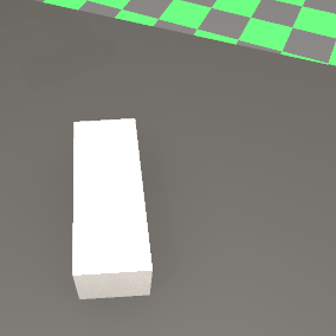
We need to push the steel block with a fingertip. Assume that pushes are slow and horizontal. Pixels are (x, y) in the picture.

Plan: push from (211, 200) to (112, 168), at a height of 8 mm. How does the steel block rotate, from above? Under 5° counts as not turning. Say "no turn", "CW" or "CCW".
CCW
